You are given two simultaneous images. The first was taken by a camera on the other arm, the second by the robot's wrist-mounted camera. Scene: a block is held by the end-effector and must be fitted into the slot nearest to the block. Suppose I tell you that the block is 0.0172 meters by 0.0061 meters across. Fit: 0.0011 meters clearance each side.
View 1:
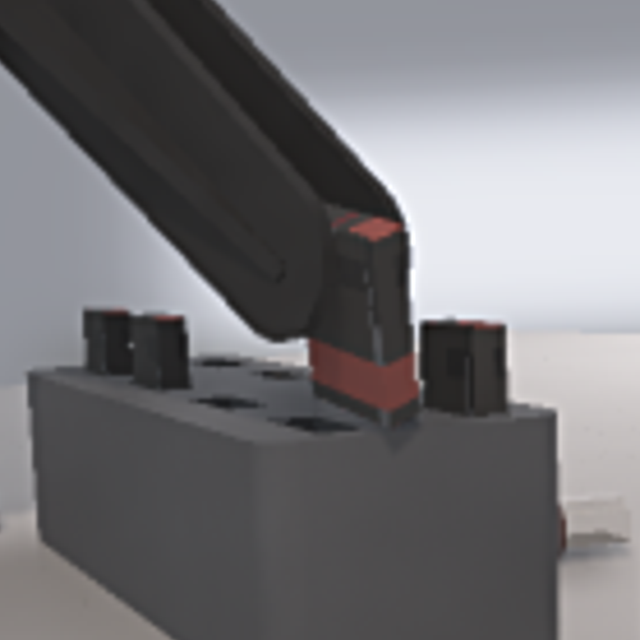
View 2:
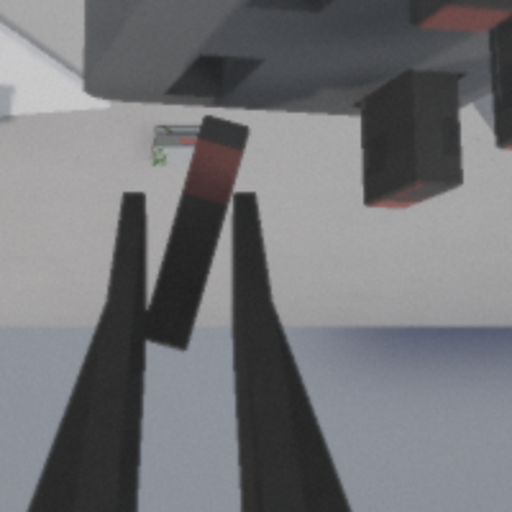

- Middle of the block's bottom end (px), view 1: (366, 406)
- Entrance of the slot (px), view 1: (315, 424)
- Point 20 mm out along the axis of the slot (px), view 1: (310, 293)
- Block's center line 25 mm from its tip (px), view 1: (349, 248)
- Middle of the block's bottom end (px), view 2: (227, 120)
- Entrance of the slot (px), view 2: (212, 77)
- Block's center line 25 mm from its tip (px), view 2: (175, 303)
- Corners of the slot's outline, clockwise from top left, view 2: (200, 54), (267, 59), (223, 98), (163, 94)
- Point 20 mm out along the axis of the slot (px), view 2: (213, 236)
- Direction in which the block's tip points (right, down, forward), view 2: [0.28, -0.96, 0.02]
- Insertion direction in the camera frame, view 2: [0.00, -0.97, 0.25]
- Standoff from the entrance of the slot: 3.3 mm
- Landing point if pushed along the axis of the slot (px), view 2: (227, 97)
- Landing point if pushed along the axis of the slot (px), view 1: (366, 428)

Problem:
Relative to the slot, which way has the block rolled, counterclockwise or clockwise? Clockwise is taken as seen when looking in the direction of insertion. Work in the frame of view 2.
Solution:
Counterclockwise

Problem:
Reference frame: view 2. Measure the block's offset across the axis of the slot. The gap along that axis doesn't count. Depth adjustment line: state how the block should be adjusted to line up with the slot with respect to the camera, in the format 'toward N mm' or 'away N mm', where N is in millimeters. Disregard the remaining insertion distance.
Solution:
toward 9.7 mm

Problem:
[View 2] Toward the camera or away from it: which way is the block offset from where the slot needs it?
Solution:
Away

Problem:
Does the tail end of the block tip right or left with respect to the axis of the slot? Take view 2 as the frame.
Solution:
Left

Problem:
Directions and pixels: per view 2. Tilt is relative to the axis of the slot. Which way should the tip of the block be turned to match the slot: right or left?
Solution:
Left

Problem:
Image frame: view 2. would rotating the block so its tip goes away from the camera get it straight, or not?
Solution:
yes
